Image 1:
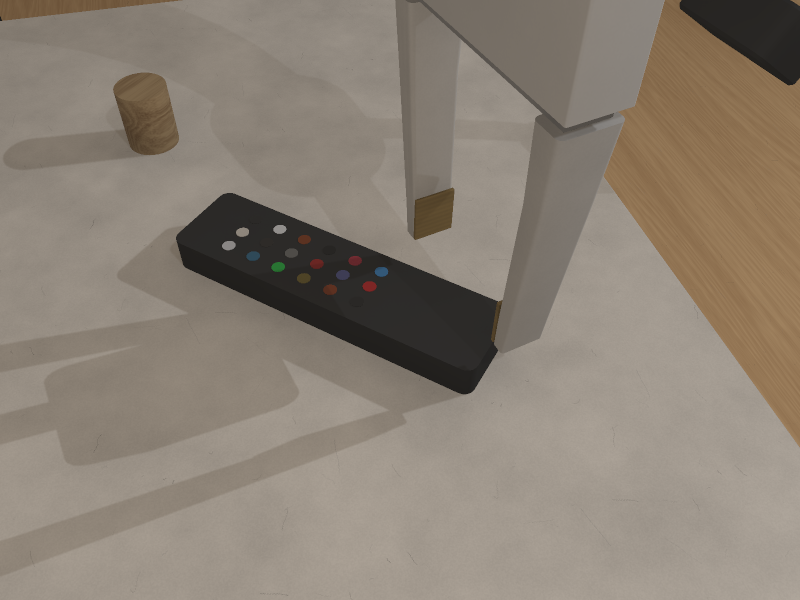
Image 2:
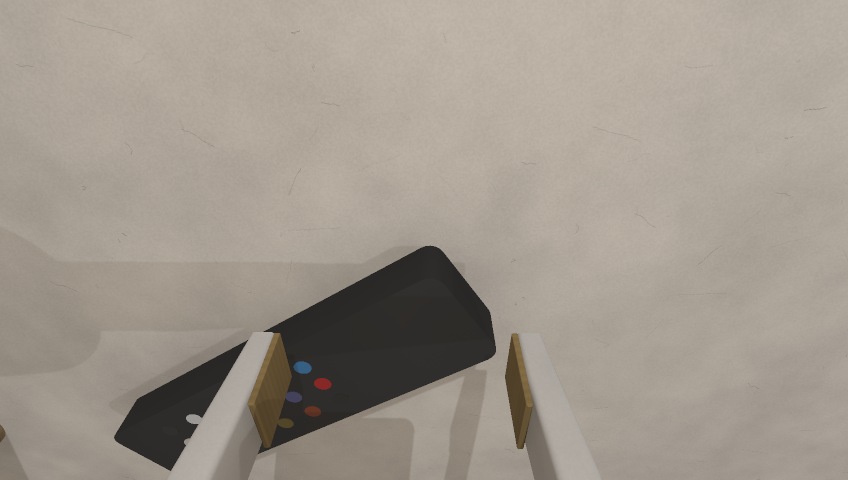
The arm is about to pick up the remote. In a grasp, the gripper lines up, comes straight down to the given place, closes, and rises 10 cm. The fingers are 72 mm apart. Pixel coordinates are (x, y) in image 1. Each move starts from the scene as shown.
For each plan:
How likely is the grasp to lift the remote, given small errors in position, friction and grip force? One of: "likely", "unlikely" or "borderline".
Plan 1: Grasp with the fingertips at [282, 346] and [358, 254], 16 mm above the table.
unlikely
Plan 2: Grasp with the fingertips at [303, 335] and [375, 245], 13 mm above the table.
likely
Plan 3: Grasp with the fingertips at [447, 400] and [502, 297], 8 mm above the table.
likely
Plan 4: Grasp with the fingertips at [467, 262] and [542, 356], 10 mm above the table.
unlikely
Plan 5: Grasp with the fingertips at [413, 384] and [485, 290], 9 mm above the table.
likely
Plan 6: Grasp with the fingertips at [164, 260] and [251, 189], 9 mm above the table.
likely
